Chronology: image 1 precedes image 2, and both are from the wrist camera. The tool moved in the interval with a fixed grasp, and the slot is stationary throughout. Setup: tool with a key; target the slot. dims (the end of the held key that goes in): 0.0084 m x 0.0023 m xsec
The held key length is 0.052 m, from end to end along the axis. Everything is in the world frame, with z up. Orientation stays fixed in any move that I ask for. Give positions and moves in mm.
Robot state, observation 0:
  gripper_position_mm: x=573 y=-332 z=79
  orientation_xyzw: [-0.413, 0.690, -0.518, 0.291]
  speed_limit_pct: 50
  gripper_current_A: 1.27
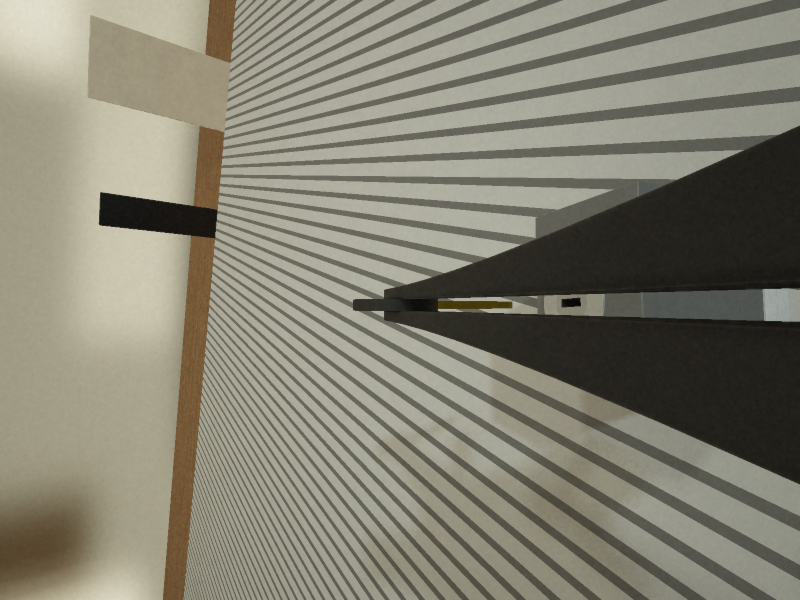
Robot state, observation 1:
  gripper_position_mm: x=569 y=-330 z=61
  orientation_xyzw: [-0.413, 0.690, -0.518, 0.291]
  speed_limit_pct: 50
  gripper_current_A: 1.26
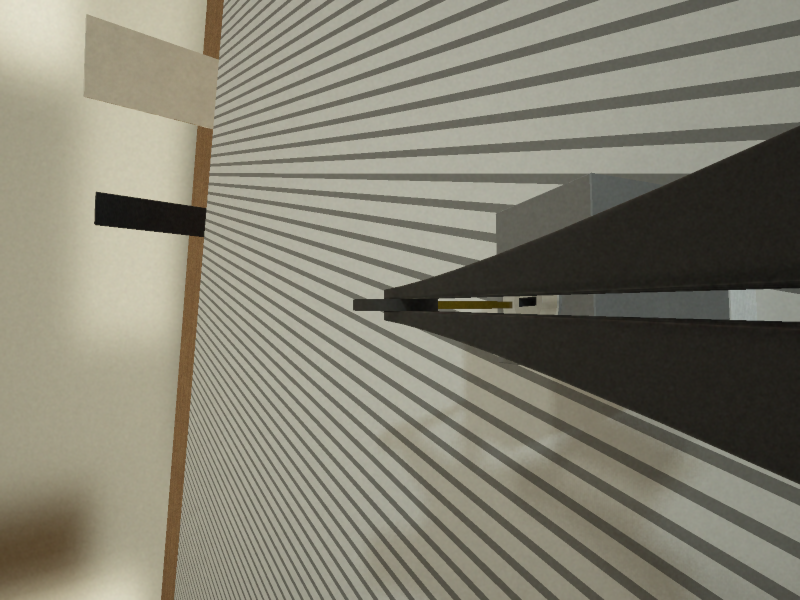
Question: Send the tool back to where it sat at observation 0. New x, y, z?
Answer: x=573 y=-332 z=79
